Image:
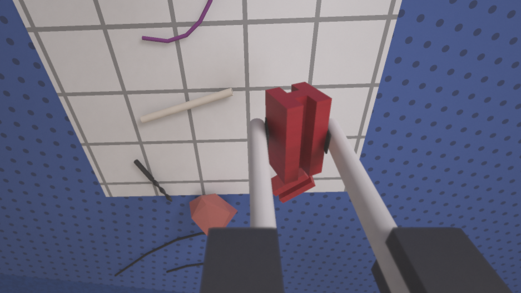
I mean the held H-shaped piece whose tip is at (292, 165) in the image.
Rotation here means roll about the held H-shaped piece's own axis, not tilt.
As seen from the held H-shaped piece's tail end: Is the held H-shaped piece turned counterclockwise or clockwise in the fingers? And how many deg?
21° counterclockwise

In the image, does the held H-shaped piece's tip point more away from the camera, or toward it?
Away
